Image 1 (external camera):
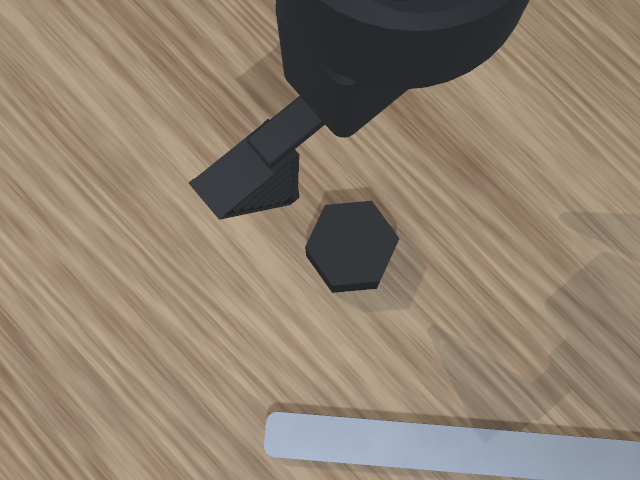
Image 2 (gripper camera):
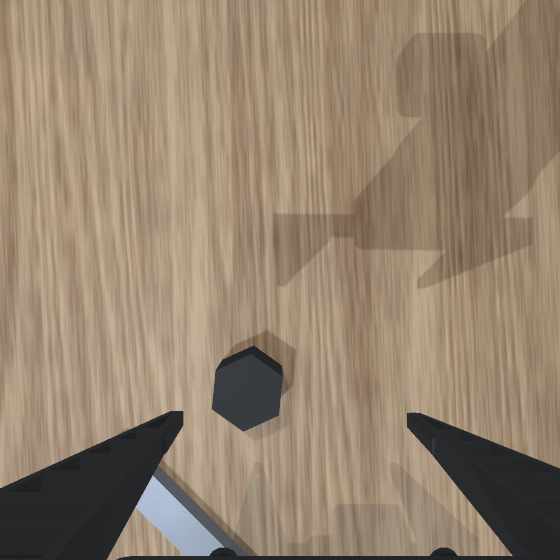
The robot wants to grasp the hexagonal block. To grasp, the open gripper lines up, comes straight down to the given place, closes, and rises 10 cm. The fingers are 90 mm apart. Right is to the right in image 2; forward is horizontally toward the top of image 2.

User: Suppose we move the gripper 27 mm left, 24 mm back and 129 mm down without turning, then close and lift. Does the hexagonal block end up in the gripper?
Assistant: Yes

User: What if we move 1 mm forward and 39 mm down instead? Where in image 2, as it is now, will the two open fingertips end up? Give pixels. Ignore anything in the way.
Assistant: [201, 387] and [379, 389]

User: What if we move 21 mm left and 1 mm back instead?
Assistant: [129, 421] and [353, 422]

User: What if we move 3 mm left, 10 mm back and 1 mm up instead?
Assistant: [174, 444] and [399, 445]

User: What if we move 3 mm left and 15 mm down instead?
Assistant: [185, 406] and [388, 407]
